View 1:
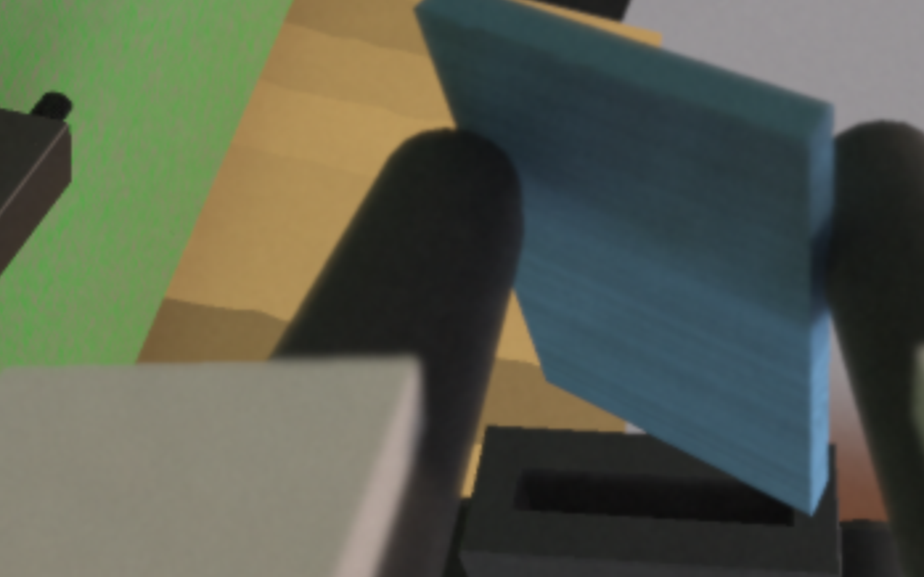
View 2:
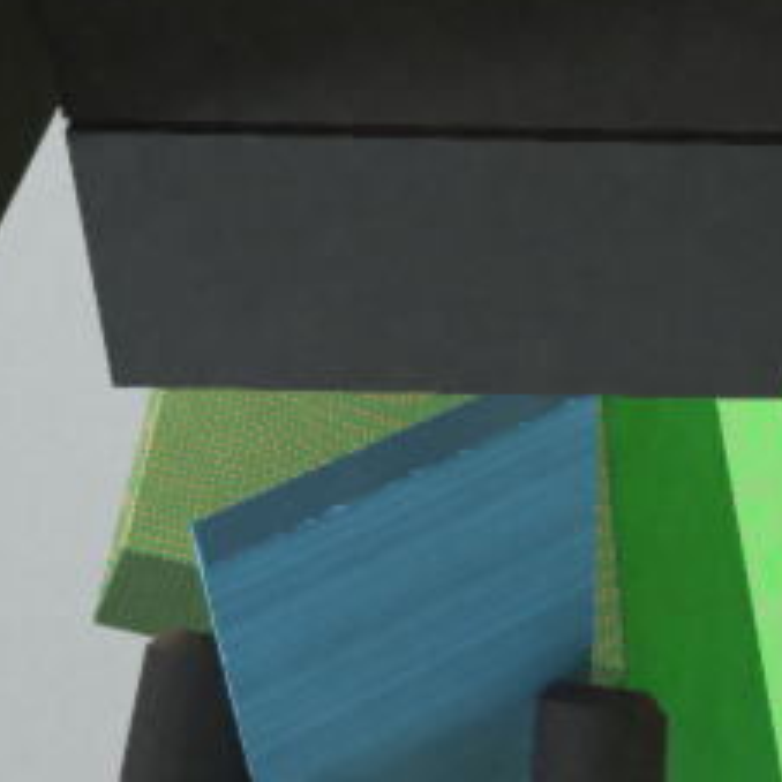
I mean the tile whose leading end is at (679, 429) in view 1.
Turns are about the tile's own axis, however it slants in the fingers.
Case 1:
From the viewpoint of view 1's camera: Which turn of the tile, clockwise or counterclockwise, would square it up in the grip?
Counterclockwise
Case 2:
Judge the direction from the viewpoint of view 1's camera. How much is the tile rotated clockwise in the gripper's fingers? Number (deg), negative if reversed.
+30
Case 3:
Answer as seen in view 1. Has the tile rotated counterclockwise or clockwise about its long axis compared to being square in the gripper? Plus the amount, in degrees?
Clockwise, 30 degrees
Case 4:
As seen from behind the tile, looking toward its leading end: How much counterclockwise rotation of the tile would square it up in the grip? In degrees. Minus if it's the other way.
+30
